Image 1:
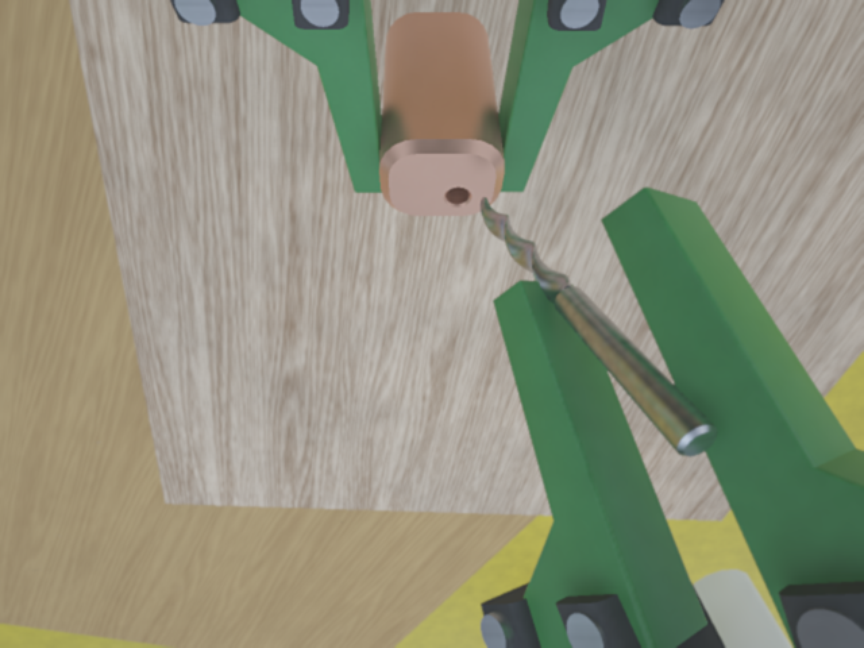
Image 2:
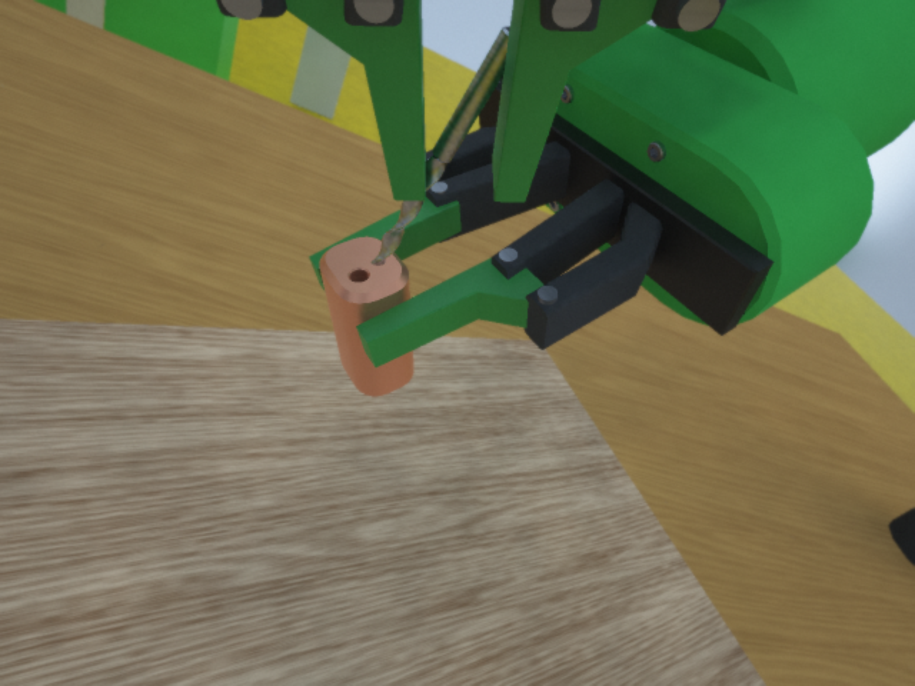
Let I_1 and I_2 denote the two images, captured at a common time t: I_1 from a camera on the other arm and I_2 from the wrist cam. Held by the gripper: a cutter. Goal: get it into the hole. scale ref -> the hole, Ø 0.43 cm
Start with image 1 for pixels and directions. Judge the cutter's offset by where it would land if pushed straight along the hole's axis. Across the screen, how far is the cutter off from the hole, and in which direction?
4.5 mm to the right
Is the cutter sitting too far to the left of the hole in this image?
No
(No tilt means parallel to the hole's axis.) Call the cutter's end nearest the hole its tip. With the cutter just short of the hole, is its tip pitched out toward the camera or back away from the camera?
Back away from the camera
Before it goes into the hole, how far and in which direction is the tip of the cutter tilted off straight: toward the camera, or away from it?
22° away from the camera
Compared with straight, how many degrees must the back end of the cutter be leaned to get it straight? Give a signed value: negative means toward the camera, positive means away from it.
+22°
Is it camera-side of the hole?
Yes.
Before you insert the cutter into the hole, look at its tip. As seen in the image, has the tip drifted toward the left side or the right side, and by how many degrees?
The left side, 17 degrees
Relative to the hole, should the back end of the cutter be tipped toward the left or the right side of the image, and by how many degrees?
Toward the left side, 17 degrees
